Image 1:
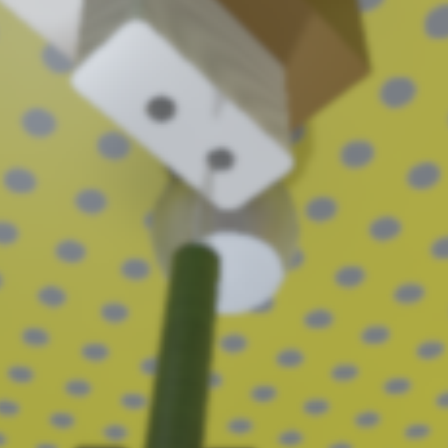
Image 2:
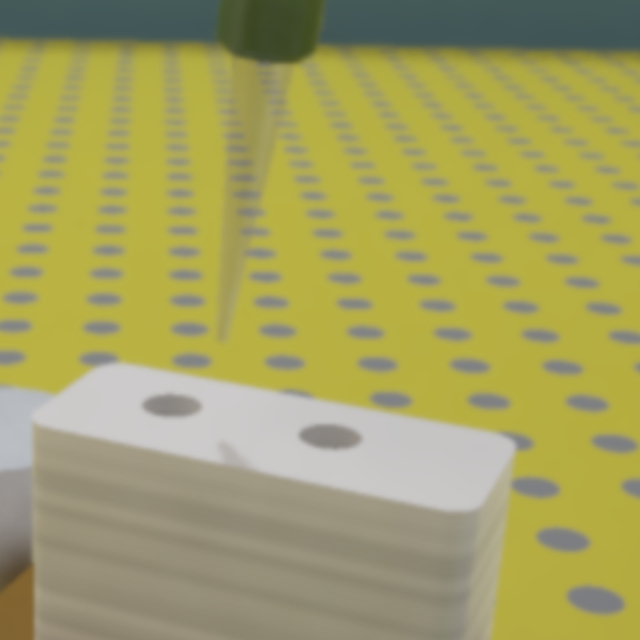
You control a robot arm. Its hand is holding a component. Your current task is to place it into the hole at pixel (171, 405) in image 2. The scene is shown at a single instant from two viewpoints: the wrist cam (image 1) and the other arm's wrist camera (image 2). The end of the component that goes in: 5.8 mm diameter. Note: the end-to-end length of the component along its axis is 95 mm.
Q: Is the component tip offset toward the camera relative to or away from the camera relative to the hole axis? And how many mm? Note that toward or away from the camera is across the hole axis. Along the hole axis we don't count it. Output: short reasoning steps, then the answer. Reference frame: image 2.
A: Image 2: tip at (221, 340), hole at (171, 405)
Image 1: tip at (208, 165), hole at (220, 160)
Let g be the gap along the axis, d the offset away from image 2's camera, and s the offset to the right in image 2
s ≈ 4.7 mm
In image 2 it looks 6.4 mm out along the axis: 0.92 g + 0.39 d - 0.01 s = 6.4
In image 1 it looks -2.3 mm across the axis (right is positive): -0.45 d - 0.89 s = -2.3
Solving: g = 8.8 mm, d = -4.2 mm
Answer: Toward, 4.2 mm
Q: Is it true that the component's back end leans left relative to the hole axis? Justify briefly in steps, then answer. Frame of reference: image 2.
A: Tip at (221, 340)
30 mm back along its center line: (268, 28)
If it were straight, that would be at (233, 24)
The difference has a component of 34.3 px right
At about 11.24 px/mm, that's 34.3 / 11.24 = 3.1 mm
Its back end leans asin(3.1 / 30) = 6° that way, so its tip points left
Answer: No
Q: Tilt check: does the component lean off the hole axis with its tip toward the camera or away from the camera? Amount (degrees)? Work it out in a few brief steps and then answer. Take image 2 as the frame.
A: If it were straight, the component would be seen about 70° from end-on
It's seen about 69° from end-on
Its back end leans 70 - 69 = 1° toward the camera, so its tip points away from the camera
Answer: Away, 1°
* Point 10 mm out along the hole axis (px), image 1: (221, 192)
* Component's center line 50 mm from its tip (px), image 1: (186, 348)
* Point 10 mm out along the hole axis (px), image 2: (174, 313)
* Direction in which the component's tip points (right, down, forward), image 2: [-0.12, 0.89, 0.43]
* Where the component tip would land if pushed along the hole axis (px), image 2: (217, 423)
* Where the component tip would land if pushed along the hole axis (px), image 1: (208, 137)
